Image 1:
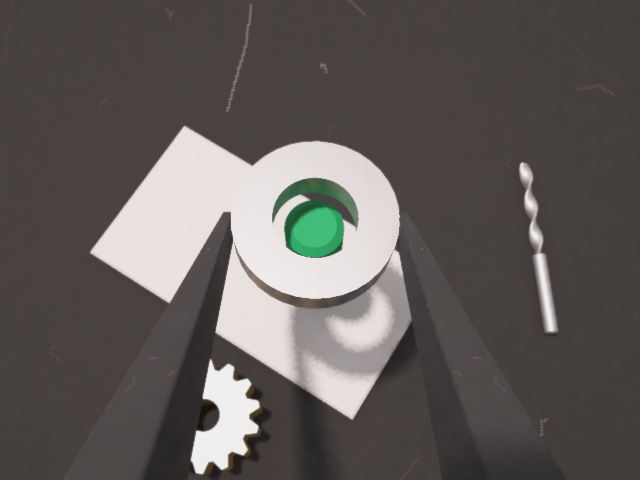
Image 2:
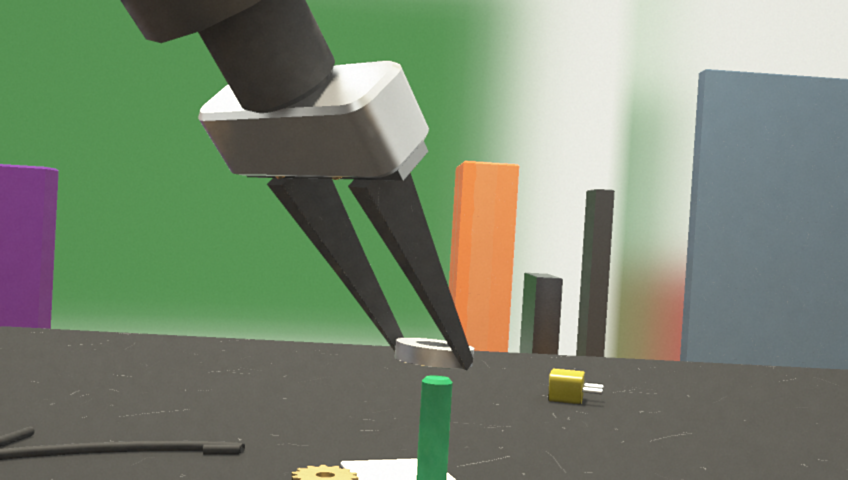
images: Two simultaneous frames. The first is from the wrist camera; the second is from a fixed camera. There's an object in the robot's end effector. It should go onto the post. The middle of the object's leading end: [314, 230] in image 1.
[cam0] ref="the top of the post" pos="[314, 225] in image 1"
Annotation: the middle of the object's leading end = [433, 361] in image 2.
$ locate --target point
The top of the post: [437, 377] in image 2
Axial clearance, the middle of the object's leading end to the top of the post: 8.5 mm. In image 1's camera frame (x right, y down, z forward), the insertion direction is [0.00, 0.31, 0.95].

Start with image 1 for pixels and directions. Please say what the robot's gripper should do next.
Swing the object's top 3 degrees nearer to the camera, pivoting on its leading end. Move the object 4.2 mm further from the camera. Then guide it straight on.
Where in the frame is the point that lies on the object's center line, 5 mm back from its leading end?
[314, 223]
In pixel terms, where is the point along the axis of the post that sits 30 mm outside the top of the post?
[314, 181]
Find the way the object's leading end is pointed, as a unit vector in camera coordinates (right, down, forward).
[-0.03, 0.35, 0.94]
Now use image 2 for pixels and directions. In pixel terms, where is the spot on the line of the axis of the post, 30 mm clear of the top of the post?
[440, 318]
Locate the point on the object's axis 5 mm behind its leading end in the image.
[434, 351]
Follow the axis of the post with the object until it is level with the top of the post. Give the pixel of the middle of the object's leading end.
[432, 378]
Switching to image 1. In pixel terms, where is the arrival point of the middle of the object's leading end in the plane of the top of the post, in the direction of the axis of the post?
[314, 241]
